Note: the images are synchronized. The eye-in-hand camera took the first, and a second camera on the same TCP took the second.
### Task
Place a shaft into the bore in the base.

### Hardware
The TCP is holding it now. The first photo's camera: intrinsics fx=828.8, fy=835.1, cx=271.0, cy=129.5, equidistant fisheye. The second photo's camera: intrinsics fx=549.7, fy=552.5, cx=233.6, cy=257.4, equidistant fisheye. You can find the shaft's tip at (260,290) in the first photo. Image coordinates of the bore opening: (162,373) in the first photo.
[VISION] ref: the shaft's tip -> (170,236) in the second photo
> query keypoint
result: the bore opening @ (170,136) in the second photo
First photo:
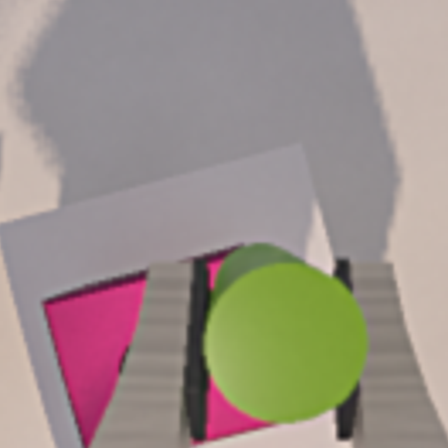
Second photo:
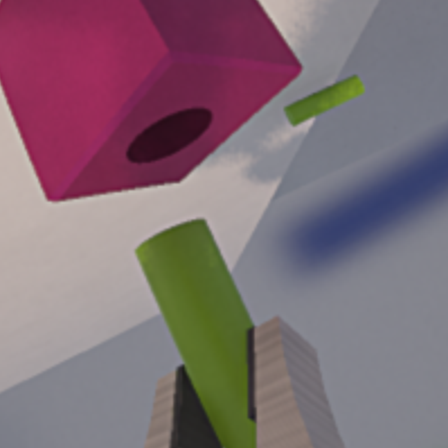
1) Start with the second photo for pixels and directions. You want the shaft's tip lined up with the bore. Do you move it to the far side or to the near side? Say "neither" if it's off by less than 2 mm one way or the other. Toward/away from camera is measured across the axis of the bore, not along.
near side
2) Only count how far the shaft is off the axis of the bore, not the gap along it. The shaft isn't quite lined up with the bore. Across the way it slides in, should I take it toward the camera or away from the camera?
toward
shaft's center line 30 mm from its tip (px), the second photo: (235,379)
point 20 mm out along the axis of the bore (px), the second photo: (227,245)
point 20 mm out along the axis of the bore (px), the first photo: (145,398)
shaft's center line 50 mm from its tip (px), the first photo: (282,333)
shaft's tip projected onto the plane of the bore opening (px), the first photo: (261,285)
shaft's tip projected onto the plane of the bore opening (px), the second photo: (149,195)
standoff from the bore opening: 9 mm
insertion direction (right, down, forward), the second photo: [-0.46, -0.87, 0.15]
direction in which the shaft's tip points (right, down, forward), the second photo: [-0.42, -0.90, 0.12]
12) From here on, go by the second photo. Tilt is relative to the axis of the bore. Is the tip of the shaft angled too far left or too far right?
Too far right
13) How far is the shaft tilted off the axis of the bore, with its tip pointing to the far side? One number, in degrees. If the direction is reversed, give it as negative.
-1
